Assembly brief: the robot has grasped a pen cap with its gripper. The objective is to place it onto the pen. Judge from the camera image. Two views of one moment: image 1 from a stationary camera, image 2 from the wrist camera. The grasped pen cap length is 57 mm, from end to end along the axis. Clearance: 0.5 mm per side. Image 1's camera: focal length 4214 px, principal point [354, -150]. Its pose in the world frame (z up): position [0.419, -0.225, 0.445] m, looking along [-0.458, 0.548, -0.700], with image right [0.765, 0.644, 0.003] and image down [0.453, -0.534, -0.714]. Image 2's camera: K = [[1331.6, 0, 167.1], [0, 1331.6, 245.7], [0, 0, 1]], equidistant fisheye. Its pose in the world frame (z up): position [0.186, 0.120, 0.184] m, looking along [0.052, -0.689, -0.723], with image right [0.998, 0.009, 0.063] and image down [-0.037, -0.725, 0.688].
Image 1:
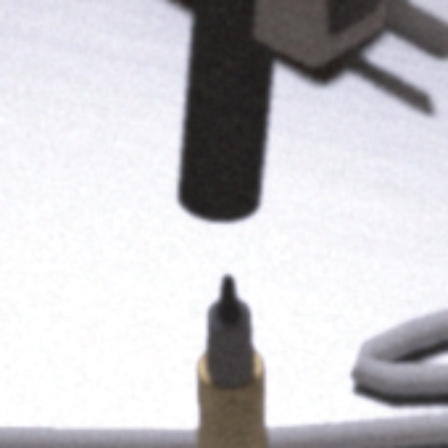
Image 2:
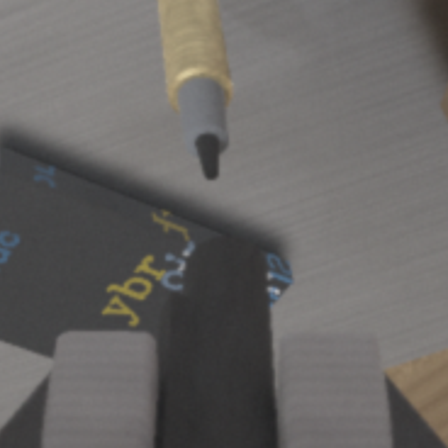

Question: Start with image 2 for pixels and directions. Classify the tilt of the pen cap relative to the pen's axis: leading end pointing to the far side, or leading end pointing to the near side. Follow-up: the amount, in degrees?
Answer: far side, 15°
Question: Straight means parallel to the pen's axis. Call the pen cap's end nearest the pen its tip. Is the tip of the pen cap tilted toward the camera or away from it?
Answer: away
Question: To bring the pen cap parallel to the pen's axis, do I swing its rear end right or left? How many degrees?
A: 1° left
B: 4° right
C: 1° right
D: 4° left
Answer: B
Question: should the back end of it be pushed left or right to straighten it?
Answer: right
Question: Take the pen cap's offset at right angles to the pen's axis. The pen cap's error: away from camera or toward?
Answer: Away from the camera.
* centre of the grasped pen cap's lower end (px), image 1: [218, 201]
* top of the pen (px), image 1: [228, 279]
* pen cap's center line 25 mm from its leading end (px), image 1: [235, 18]
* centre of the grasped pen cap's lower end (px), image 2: [225, 272]
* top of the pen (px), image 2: [211, 174]
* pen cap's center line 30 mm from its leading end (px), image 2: [226, 425]
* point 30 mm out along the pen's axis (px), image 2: [235, 353]
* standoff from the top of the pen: 15.8 mm
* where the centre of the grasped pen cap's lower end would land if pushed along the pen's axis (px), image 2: [213, 184]
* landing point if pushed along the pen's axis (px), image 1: [221, 288]
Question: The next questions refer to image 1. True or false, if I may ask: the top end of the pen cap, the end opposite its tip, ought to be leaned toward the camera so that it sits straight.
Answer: True
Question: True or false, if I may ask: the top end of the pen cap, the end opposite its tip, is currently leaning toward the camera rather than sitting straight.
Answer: False
